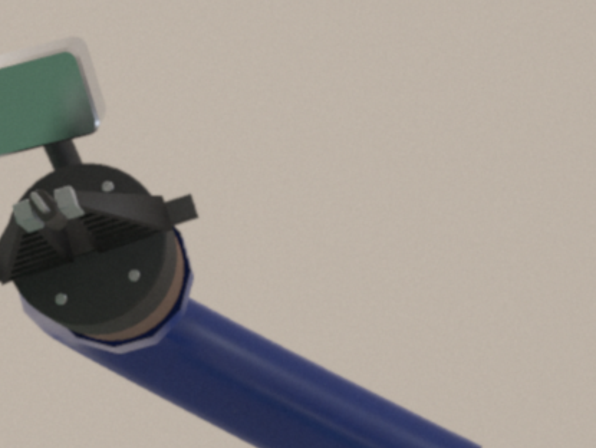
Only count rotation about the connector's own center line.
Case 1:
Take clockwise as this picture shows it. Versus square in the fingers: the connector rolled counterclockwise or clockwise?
counterclockwise

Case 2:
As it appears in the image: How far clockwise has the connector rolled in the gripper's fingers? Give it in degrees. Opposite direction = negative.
-18.1

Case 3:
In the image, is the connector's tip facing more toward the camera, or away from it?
toward

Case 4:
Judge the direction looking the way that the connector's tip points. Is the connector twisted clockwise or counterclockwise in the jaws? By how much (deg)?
clockwise, 18.1 degrees
